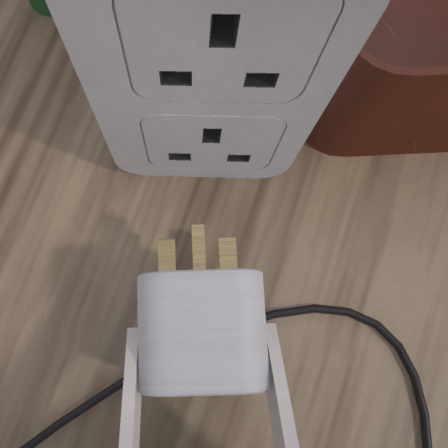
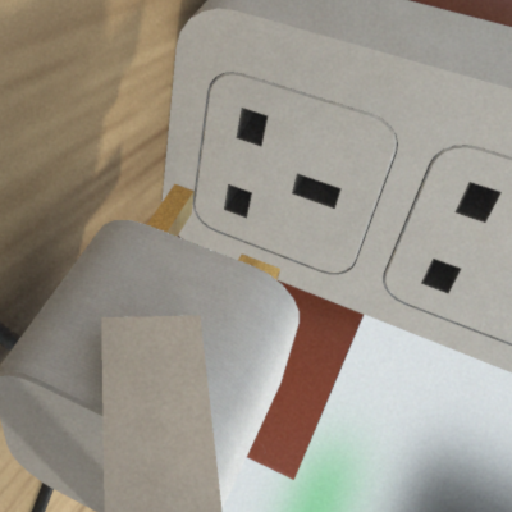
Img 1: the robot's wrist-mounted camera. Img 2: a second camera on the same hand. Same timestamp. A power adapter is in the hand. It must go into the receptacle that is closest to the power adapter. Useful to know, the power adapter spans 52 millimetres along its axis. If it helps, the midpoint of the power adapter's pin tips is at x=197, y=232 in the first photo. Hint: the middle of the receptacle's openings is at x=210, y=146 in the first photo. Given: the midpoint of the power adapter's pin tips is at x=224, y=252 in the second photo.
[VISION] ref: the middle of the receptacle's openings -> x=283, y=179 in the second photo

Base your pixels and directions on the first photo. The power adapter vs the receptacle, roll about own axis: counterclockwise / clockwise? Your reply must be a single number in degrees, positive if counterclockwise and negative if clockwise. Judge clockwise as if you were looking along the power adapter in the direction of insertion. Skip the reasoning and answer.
0
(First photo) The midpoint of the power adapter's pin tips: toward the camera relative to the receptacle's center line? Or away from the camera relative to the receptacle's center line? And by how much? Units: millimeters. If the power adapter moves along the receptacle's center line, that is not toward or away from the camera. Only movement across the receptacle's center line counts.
away, 1.6 mm
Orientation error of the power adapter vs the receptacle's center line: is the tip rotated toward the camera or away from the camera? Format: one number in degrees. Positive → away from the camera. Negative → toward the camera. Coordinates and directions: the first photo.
0
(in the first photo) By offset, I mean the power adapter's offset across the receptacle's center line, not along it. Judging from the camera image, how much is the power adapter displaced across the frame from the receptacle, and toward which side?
3.8 mm toward the left
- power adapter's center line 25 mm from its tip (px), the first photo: x=199, y=304
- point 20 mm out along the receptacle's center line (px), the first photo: x=209, y=200
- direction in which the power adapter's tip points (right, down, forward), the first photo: [-0.03, -0.99, 0.17]
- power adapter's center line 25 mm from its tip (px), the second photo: x=169, y=346
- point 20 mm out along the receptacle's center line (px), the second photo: x=250, y=235
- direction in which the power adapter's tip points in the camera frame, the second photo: [0.48, -0.68, 0.55]
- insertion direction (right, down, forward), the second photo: [0.49, -0.64, 0.60]
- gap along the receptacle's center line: 30.7 mm
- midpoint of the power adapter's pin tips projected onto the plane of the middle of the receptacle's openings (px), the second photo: x=279, y=164
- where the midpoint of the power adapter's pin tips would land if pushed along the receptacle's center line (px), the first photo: x=199, y=148
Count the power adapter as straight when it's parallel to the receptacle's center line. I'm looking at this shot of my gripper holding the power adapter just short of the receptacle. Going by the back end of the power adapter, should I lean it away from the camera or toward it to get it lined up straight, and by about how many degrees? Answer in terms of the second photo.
Toward the camera, 4°
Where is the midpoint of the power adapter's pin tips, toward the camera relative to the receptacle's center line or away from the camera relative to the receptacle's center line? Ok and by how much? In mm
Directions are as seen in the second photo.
toward, 3.2 mm
